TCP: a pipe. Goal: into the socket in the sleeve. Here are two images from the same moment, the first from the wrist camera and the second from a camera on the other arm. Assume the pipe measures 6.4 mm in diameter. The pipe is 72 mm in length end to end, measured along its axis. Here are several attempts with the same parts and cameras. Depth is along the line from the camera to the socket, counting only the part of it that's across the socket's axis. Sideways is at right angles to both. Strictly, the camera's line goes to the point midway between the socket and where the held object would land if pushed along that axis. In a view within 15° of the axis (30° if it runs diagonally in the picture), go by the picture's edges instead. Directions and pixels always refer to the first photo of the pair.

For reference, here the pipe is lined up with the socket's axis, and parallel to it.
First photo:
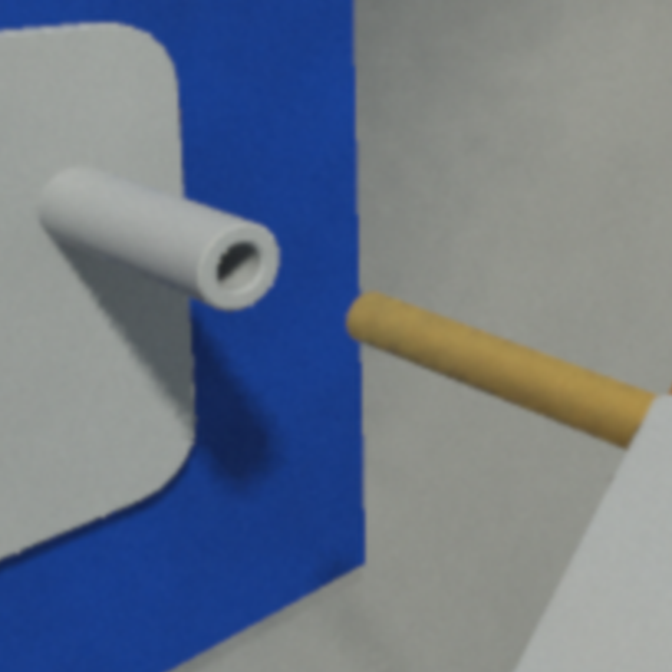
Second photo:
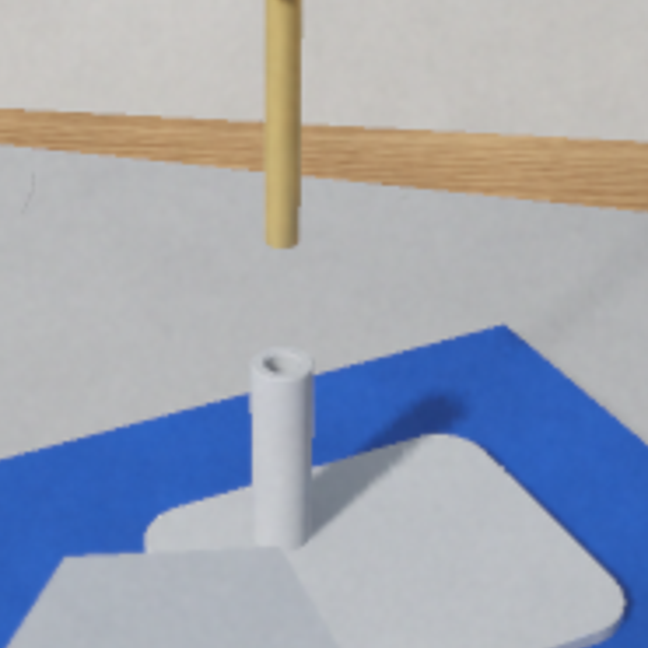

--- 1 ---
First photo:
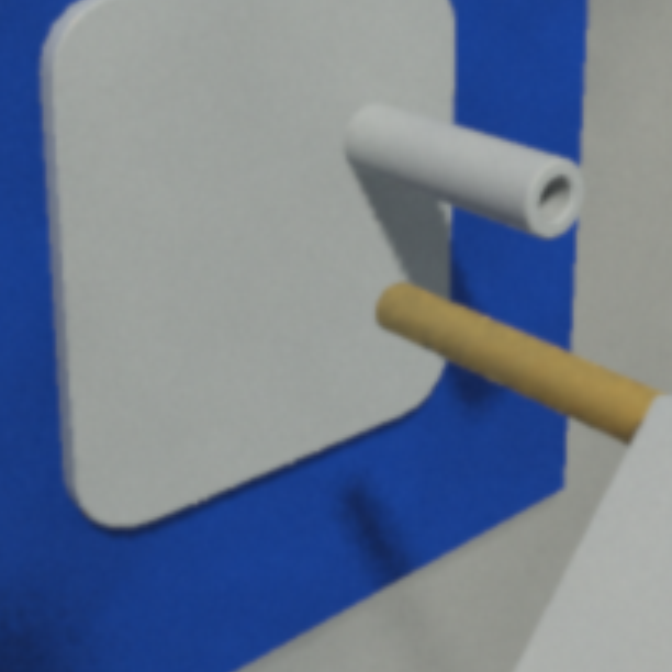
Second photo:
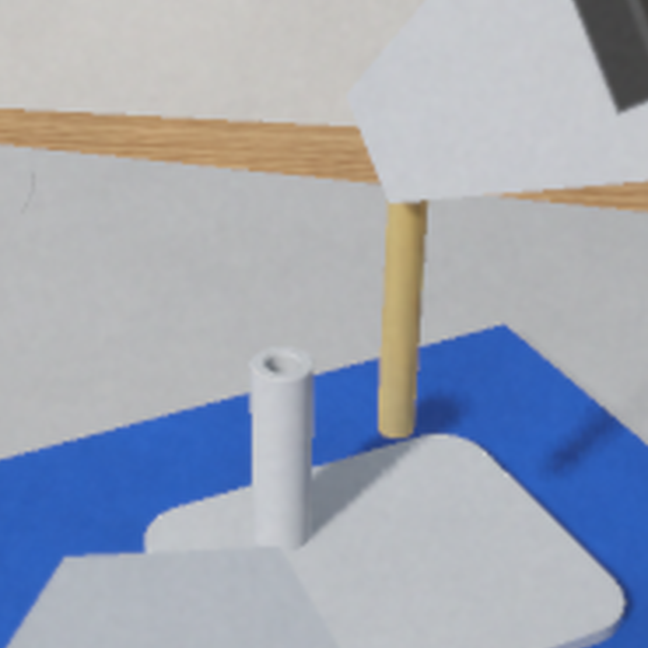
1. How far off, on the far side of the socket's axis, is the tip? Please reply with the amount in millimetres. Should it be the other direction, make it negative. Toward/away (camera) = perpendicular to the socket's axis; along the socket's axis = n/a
-25.0
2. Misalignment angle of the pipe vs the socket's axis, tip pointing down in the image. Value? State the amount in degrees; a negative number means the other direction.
0
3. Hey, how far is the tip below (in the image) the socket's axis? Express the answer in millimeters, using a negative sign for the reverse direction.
21.3
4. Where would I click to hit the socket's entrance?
(557, 199)

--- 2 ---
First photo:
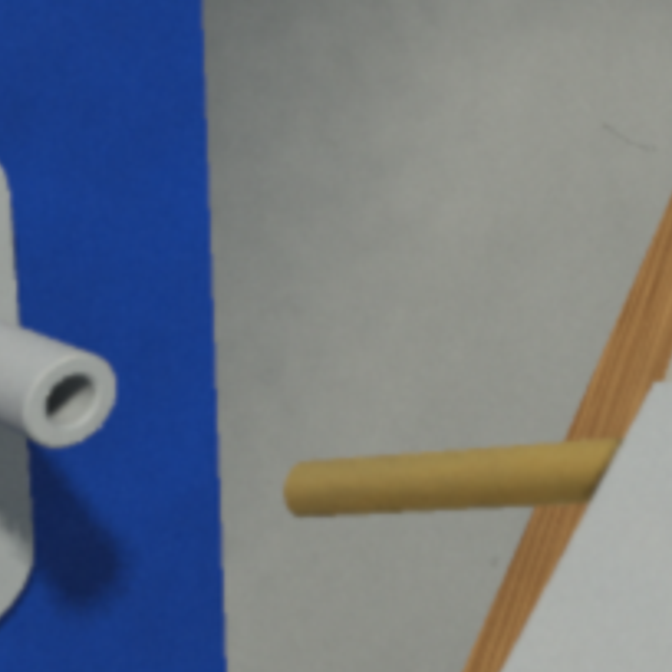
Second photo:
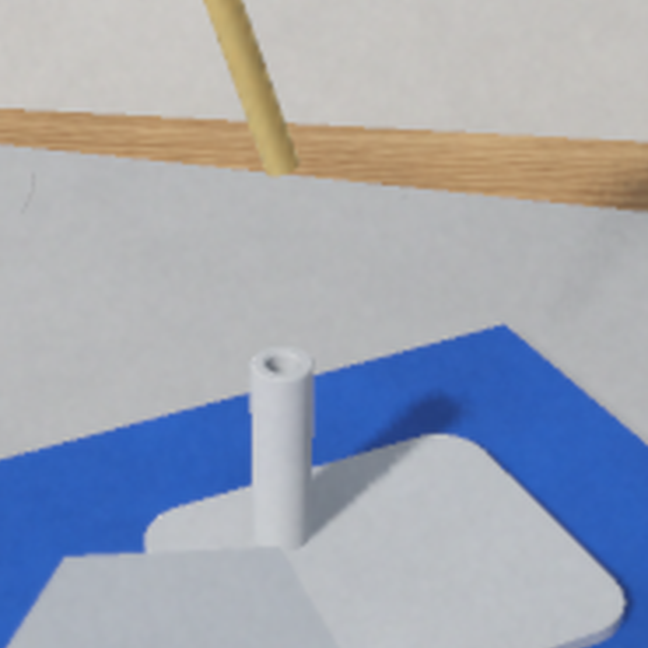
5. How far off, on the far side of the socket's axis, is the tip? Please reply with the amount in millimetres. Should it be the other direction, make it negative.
3.4
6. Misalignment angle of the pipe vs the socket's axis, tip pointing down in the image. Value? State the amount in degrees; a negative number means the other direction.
18
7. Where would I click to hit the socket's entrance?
(73, 401)

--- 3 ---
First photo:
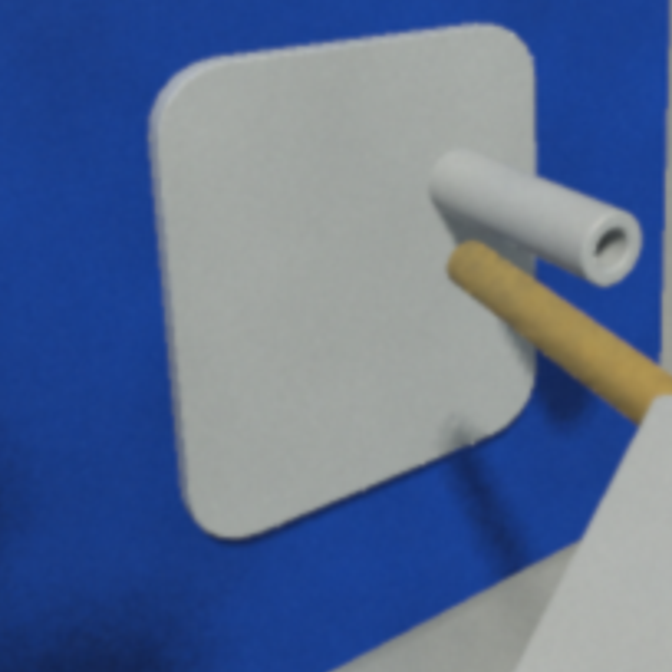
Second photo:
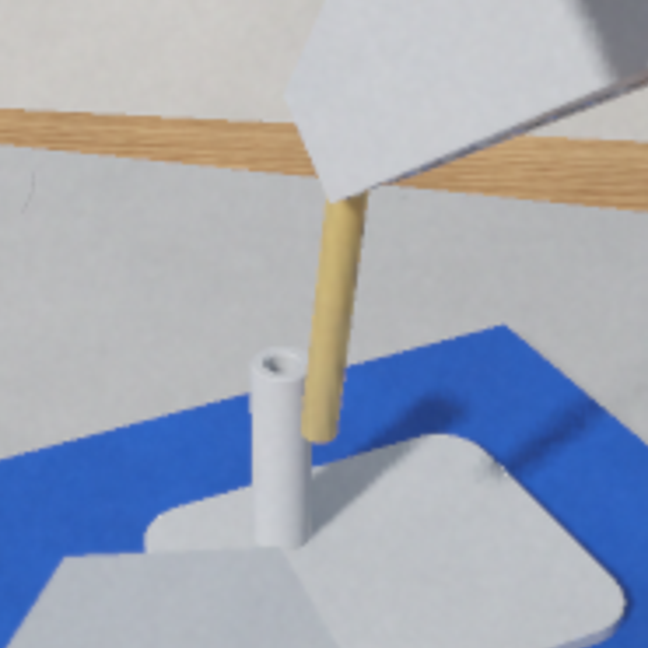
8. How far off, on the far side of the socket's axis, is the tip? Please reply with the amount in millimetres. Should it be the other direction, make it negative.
-30.6
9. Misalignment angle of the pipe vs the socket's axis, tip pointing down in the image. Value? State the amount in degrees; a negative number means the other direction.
-5
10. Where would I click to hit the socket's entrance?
(613, 249)
